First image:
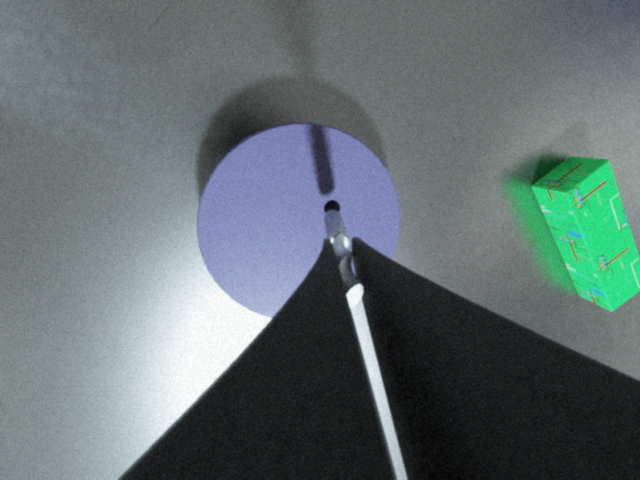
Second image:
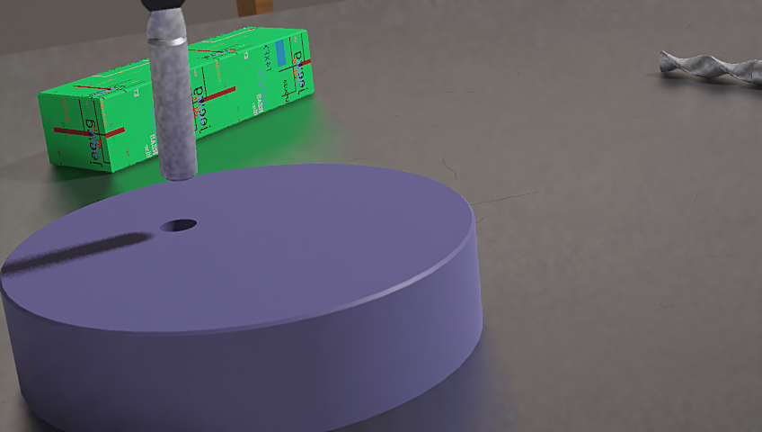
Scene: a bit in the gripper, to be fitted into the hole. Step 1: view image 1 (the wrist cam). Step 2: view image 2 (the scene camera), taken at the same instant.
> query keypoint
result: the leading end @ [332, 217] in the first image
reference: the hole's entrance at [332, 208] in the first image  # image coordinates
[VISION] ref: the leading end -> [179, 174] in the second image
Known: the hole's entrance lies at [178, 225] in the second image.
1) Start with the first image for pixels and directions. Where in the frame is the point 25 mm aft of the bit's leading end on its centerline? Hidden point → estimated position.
[337, 237]
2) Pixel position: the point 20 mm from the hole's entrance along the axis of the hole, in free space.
[343, 219]
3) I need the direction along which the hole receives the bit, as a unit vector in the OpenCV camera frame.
[-0.21, -0.31, 0.93]
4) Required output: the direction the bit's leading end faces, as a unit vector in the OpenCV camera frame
[-0.04, -0.35, 0.94]
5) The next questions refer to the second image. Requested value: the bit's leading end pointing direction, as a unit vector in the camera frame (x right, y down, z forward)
[0.01, 0.89, 0.46]
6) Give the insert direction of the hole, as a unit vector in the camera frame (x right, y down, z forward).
[0.10, 0.94, 0.32]
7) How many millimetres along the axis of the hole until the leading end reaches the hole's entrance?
12 mm
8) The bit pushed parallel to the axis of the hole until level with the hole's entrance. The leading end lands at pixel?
[187, 227]
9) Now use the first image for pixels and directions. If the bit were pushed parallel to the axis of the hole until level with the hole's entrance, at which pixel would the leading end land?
[326, 211]
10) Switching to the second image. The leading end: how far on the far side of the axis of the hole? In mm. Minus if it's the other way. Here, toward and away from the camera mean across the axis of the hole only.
-2
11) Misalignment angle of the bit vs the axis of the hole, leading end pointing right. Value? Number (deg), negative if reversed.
-3
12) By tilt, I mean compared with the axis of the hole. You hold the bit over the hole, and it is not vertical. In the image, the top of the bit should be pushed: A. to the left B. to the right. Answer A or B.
A
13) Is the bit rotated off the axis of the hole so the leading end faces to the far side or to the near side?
Far side
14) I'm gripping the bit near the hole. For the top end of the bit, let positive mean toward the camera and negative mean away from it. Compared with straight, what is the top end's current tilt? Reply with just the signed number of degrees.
9
